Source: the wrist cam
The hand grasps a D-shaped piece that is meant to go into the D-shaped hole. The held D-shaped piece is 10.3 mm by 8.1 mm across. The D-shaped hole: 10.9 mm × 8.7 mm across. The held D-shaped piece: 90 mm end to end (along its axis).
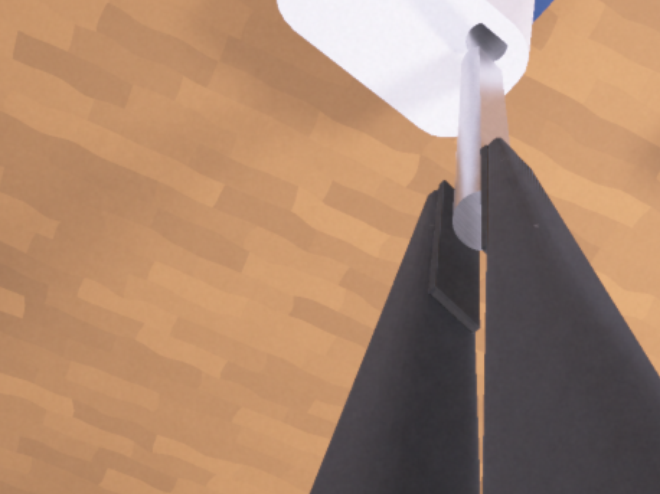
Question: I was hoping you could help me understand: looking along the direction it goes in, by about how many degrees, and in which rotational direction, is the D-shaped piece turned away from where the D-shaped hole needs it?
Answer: 8° clockwise
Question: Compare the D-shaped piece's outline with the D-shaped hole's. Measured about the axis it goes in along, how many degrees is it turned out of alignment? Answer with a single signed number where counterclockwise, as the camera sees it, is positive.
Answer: -8 degrees
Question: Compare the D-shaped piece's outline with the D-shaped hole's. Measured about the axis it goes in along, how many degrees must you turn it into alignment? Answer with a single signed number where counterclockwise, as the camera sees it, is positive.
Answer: +8 degrees
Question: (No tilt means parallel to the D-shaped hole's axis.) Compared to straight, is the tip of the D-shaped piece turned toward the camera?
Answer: No
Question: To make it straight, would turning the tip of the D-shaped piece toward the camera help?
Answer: Yes
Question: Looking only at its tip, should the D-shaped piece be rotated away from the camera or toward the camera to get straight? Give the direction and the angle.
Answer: Toward the camera, 7°
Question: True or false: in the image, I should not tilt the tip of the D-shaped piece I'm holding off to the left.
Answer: True
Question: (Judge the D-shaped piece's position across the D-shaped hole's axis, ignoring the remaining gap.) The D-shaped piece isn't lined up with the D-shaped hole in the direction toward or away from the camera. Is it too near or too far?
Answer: Too far
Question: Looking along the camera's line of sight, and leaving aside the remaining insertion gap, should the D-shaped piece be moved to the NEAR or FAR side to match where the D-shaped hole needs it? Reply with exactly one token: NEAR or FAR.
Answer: NEAR
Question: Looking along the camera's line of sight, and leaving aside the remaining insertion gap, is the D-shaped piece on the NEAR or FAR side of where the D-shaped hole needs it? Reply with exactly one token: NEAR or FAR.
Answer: FAR
